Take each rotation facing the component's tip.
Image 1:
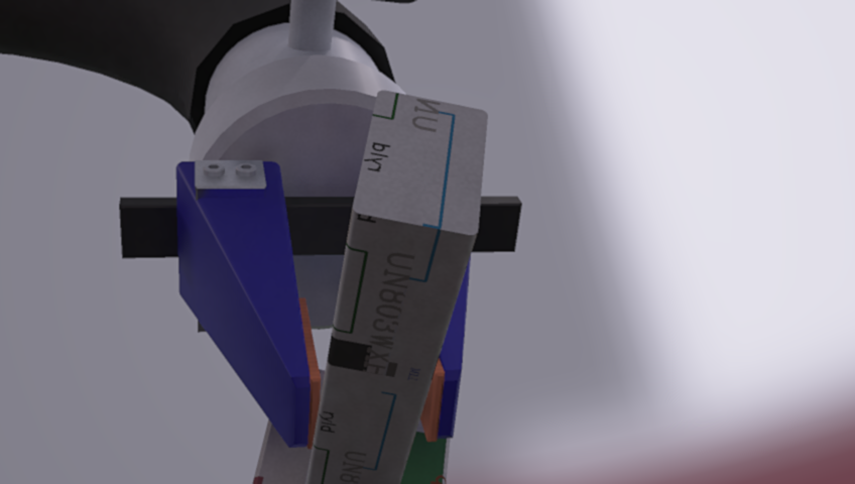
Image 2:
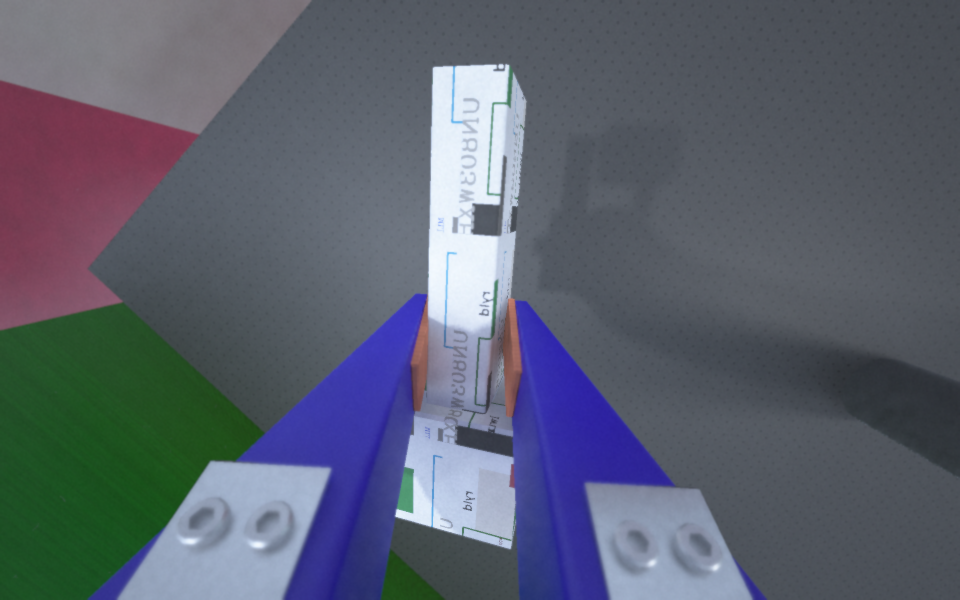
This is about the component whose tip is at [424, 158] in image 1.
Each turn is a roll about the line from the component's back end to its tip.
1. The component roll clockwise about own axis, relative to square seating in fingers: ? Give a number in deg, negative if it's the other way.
15
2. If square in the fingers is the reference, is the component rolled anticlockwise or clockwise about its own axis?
Clockwise
